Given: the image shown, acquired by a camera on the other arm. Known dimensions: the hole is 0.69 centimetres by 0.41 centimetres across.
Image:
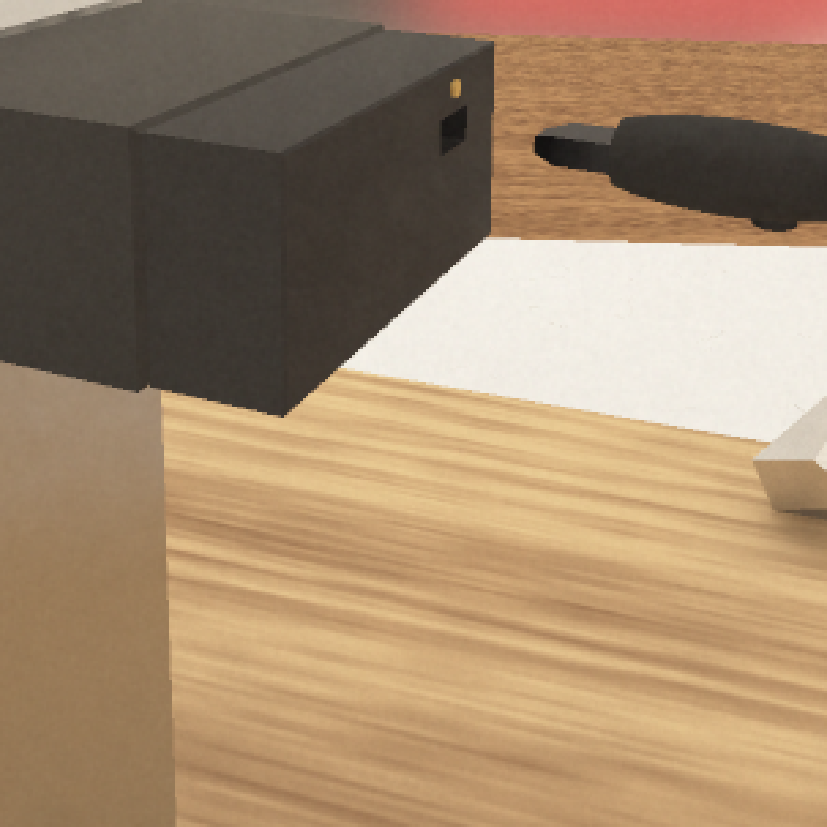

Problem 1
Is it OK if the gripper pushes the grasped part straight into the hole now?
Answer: Yes. It's lined up and straight, so slide it straight in.
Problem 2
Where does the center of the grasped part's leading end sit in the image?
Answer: (539, 140)
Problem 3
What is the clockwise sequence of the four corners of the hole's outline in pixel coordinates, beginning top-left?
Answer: (440, 120), (466, 104), (465, 139), (440, 156)
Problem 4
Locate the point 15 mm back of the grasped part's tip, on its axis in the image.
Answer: (674, 159)
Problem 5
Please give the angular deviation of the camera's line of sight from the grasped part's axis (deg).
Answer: 71
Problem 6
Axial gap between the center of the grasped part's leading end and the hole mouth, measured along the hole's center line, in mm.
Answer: 10.2 mm
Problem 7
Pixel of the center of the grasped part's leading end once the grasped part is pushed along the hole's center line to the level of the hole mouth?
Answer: (453, 129)
